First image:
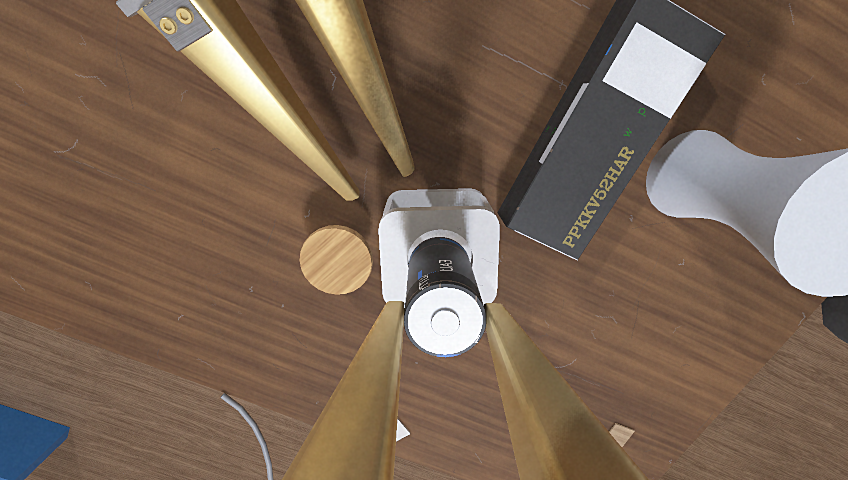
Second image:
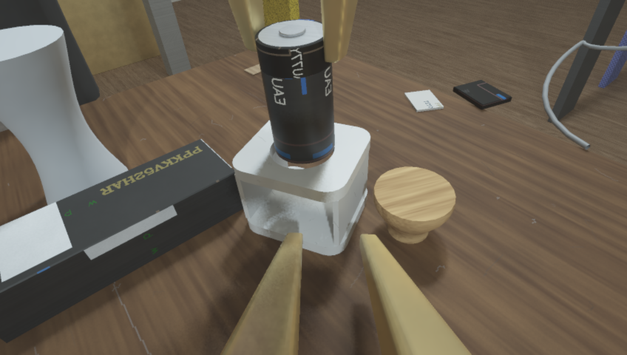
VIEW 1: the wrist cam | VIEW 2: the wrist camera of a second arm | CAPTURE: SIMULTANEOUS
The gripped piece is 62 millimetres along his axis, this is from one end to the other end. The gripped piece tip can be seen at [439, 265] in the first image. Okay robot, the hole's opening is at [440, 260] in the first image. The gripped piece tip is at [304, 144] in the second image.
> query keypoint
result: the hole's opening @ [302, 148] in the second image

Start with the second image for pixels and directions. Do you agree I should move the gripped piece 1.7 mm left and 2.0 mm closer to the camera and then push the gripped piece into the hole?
Yes. It's already straight, so go ahead.
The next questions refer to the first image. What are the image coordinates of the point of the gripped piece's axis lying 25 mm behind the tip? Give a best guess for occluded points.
[441, 284]
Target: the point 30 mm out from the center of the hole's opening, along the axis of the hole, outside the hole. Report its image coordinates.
[442, 285]
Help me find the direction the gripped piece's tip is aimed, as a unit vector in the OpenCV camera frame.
[0.00, -0.30, 0.95]
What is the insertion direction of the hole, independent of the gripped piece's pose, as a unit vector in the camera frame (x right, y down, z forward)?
[0.00, -0.34, 0.94]
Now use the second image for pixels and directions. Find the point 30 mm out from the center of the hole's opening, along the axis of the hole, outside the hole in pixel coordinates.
[297, 98]
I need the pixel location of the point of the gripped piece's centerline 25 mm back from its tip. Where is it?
[300, 105]
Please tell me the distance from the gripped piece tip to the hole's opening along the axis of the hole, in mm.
0.7
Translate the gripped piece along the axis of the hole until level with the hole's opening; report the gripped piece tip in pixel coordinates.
[305, 145]
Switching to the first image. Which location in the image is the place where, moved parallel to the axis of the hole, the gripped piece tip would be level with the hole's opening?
[439, 265]
